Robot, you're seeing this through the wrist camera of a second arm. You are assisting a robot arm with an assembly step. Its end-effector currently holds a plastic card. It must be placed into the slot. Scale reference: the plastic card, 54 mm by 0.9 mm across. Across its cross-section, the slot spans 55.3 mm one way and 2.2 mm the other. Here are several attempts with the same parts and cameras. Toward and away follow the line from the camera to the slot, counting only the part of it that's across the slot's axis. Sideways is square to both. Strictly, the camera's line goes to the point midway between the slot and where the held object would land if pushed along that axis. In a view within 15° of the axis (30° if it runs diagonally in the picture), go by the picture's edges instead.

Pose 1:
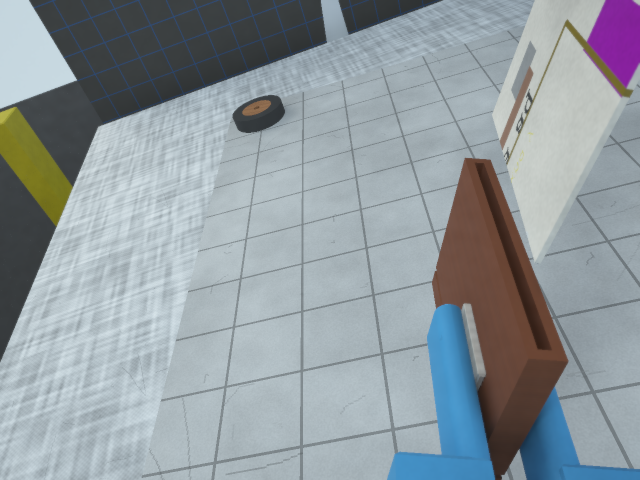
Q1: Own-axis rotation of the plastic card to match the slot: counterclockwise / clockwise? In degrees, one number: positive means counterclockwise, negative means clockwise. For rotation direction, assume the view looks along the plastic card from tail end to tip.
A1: 5
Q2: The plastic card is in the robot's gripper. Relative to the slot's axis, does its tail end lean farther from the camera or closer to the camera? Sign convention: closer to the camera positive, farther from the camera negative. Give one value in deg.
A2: -3
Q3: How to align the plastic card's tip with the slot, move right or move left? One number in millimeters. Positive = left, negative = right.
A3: -2.8
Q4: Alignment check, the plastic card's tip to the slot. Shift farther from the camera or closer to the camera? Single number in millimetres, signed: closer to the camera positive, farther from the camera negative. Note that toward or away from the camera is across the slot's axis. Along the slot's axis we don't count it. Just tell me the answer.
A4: 6.0
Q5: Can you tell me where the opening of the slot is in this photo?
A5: (505, 237)
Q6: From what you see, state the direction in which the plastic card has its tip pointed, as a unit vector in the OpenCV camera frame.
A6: [-0.14, 0.77, 0.62]

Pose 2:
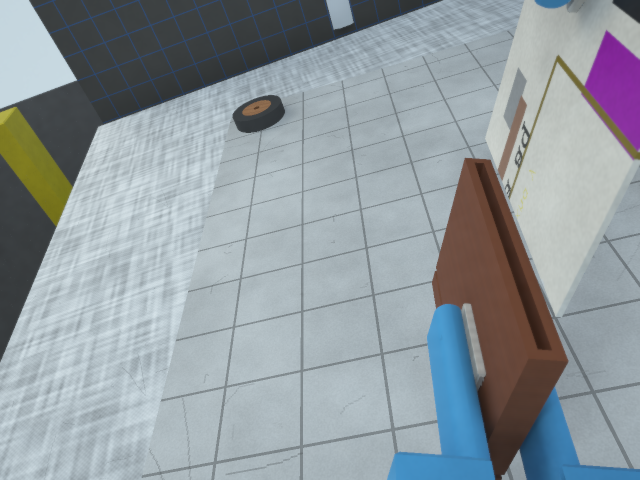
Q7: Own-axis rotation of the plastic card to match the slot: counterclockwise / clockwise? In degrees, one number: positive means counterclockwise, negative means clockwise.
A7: 0
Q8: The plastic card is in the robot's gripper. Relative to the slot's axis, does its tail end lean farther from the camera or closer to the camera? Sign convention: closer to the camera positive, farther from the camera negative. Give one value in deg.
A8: 0
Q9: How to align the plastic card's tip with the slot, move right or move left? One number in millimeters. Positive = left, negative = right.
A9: 0.0
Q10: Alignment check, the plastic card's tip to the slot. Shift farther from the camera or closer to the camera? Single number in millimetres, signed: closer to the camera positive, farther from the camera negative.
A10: 0.0
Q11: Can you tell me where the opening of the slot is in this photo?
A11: (505, 237)
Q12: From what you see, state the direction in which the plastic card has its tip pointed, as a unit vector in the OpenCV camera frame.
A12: [-0.06, 0.77, 0.64]

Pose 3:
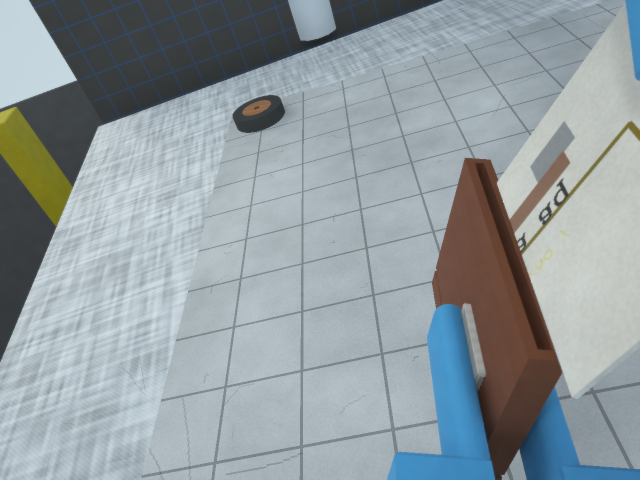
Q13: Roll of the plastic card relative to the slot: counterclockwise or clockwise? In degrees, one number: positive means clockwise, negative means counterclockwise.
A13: 2
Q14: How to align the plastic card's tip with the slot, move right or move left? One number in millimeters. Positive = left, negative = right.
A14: 5.4
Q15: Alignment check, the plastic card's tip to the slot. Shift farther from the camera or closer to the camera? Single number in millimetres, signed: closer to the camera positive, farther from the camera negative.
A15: -10.5
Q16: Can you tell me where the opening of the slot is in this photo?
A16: (505, 237)
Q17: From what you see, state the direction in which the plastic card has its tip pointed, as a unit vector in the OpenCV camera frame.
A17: [-0.36, 0.72, 0.60]

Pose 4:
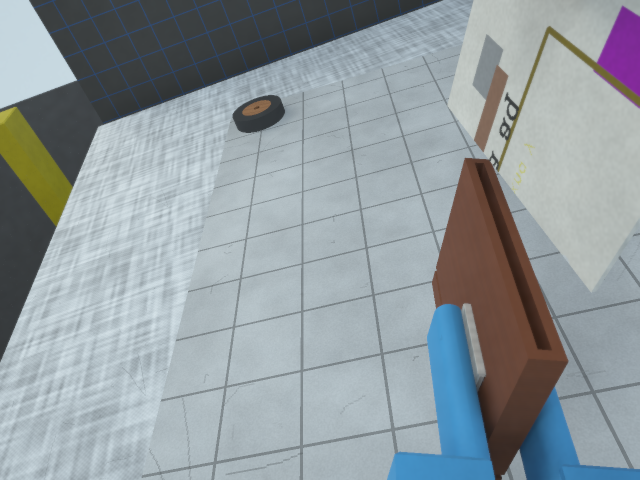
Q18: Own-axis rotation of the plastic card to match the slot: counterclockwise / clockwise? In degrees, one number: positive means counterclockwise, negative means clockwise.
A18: -17
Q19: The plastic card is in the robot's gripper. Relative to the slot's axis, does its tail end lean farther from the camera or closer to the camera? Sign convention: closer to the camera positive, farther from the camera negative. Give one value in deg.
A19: 5
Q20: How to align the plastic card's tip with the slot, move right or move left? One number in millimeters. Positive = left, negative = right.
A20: -2.9
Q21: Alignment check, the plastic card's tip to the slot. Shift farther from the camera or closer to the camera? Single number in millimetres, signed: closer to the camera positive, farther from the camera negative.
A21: 1.9
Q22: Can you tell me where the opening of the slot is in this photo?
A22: (505, 237)
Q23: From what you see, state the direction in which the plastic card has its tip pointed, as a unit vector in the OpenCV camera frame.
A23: [-0.05, 0.71, 0.71]

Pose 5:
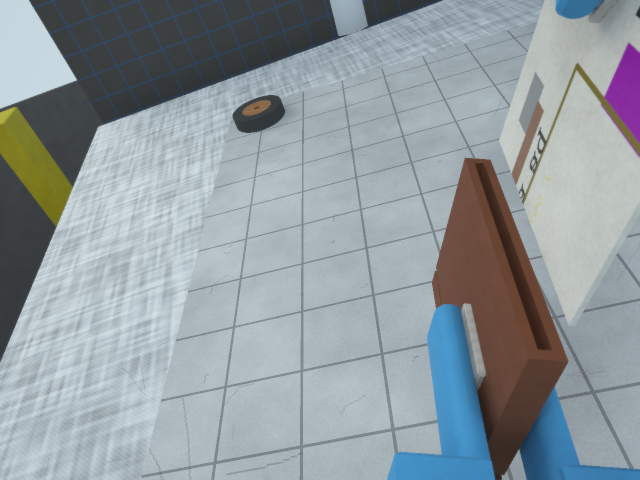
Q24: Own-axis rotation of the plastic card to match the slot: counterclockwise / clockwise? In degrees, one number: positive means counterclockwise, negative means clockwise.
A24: 1
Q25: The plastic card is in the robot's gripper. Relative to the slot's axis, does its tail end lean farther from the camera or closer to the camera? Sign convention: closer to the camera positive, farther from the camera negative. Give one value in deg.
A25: 1
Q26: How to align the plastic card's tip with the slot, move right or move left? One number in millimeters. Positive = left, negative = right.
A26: 2.6
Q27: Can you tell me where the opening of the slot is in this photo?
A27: (505, 237)
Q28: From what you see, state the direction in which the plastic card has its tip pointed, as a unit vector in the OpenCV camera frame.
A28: [-0.06, 0.75, 0.66]

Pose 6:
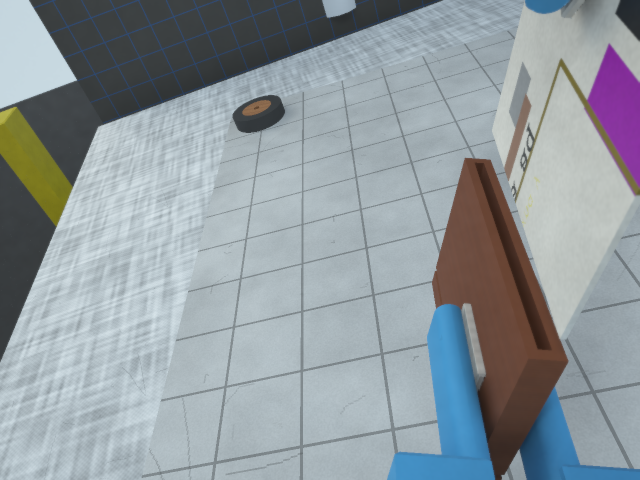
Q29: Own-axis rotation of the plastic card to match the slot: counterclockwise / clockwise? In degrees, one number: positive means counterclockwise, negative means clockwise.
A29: 0
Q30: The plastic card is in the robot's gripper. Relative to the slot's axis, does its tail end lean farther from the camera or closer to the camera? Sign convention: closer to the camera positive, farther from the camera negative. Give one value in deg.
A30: 6
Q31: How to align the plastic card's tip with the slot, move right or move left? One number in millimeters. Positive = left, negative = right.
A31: 1.3
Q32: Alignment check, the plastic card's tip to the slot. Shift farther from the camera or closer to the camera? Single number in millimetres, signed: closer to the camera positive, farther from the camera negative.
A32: -3.3
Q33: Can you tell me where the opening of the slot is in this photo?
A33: (505, 237)
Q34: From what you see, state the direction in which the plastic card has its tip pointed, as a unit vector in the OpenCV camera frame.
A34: [0.01, 0.71, 0.70]

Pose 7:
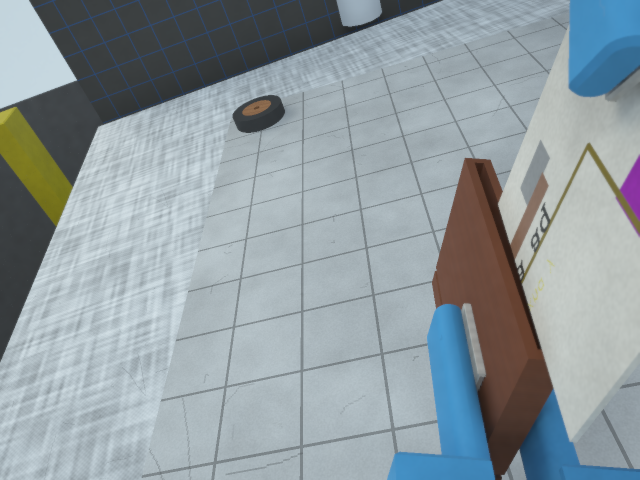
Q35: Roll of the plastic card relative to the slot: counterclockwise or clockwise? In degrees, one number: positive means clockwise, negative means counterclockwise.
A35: 2
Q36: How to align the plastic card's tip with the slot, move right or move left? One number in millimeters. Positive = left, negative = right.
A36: 7.3
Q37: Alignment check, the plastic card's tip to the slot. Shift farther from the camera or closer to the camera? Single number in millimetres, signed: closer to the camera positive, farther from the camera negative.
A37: -14.7
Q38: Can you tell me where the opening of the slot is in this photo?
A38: (505, 237)
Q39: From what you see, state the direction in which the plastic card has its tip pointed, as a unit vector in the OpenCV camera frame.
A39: [-0.11, 0.76, 0.64]

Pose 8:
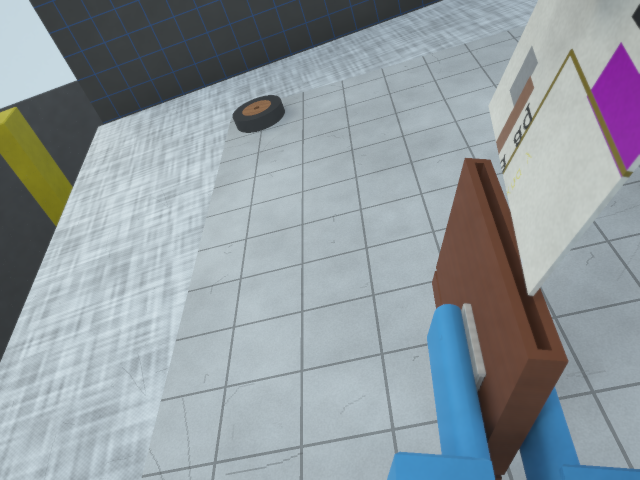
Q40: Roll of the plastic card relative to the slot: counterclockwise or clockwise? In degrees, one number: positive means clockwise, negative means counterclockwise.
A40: 1
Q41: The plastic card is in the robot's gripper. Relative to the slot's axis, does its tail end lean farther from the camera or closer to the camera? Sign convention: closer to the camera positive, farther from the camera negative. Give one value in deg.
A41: 6
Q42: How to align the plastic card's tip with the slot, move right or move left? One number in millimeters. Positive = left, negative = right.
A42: -2.9
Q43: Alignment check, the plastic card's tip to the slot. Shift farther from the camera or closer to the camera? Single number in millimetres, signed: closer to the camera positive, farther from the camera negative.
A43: 8.0
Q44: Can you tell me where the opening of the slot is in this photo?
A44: (505, 237)
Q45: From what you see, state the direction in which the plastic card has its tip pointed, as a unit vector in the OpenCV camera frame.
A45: [-0.15, 0.64, 0.75]
